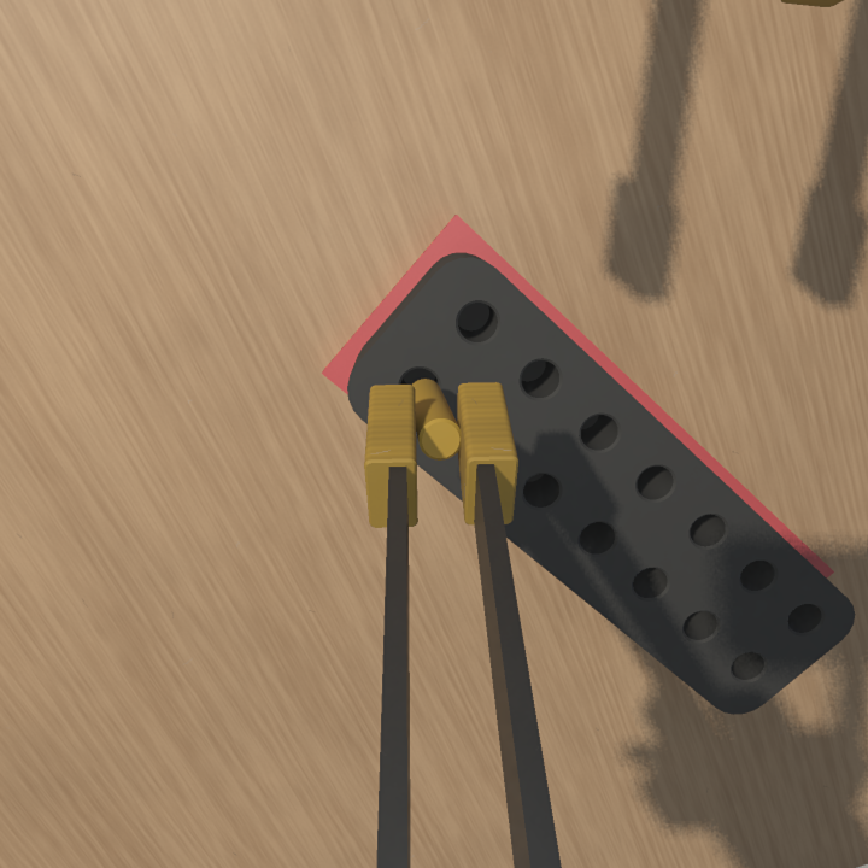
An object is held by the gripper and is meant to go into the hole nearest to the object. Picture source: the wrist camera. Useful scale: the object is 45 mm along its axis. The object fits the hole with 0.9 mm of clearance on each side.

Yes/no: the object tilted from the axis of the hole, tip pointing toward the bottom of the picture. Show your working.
Tip at (424, 394)
30 mm back along its center line: (434, 422)
If it were straight, that would be at (427, 426)
The difference has a component of 3.9 px toward the top of the picture
At about 4.01 px/mm, that's 3.9 / 4.01 = 1.0 mm
Its back end leans asin(1.0 / 30) = 2° that way, so its tip points toward the bottom of the picture
Answer: yes
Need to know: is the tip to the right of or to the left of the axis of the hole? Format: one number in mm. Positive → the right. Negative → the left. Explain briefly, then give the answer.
Tip at (424, 394), hole at (419, 387)
Gap along the axis ≈ 8.4 mm
Pushed straight in, it lands at (424, 387)
Its miss has a component of 4.5 px to the right
Scale that way ≈ 3.4 px/mm
Offset = 4.5 / 3.4 = 1.3 mm
Answer: 1.3
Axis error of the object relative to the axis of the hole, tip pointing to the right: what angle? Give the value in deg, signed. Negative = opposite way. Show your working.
Tip at (424, 394)
30 mm back along its center line: (434, 422)
If it were straight, that would be at (427, 426)
The difference has a component of 7.6 px to the right
At about 4.2 px/mm, that's 7.6 / 4.2 = 1.8 mm
Its back end leans asin(1.8 / 30) = 3° that way, so its tip points to the left
Answer: -3
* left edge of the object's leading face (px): (410, 395)
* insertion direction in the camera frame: [-0.03, -0.31, 0.95]
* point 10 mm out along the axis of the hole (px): (420, 396)
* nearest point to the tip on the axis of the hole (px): (420, 395)
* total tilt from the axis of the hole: 4°
